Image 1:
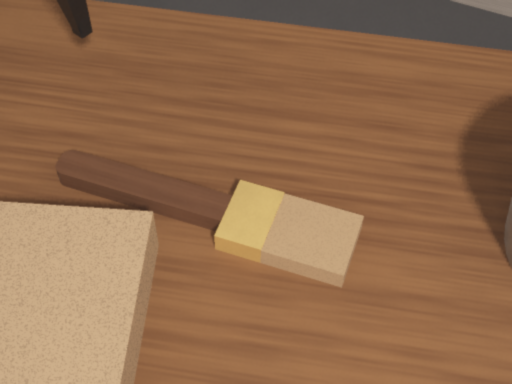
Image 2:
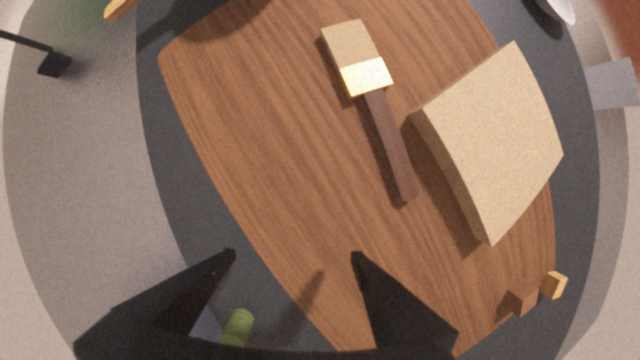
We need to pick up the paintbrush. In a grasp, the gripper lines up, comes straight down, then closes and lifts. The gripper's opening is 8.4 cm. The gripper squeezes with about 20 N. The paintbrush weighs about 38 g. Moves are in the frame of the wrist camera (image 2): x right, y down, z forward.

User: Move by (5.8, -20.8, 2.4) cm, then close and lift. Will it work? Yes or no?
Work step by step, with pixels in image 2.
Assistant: Open fingertips: (316, 19) and (400, 26)
Their height above the table: 0.4 cm
Way in: clear.
The fingers overlap it by 0.8 cm from their tips.
They only catch its edge, so the first finger pushes it aside.
Answer: No
